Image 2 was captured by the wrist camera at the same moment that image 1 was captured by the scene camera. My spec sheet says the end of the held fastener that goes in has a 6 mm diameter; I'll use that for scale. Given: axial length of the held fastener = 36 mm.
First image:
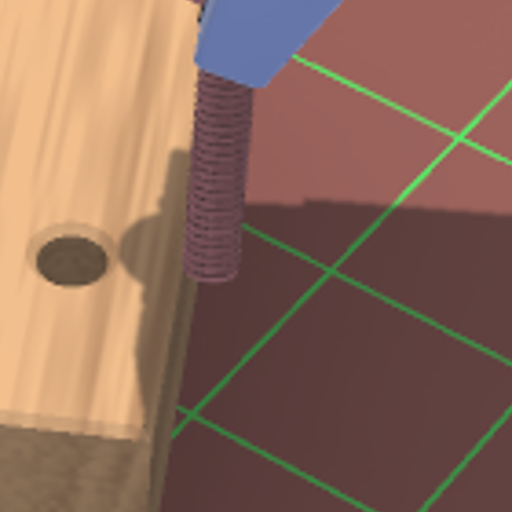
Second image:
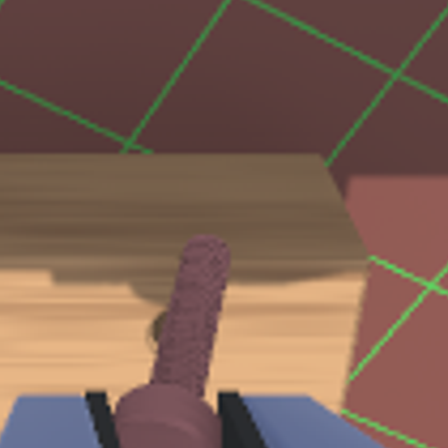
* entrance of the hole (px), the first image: x=72, y=254
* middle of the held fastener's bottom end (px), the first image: x=210, y=270
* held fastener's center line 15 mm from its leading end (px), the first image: x=221, y=137
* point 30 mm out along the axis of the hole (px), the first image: x=79, y=35
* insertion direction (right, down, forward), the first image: [-0.07, 0.74, 0.66]
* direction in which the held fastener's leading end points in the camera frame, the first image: [-0.09, 0.90, 0.42]
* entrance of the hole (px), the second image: x=180, y=334
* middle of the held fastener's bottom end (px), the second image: x=207, y=252
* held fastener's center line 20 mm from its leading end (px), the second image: x=183, y=356
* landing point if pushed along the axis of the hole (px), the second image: x=205, y=244
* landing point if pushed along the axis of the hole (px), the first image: x=209, y=283
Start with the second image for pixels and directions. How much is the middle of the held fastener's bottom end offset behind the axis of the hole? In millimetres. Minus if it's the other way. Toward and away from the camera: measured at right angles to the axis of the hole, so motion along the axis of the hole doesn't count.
-13.2
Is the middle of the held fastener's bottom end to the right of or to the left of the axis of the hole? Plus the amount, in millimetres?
5.8 mm right
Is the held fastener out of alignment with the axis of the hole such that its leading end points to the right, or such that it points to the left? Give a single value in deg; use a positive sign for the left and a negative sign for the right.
-16
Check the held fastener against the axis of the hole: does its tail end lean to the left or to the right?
left
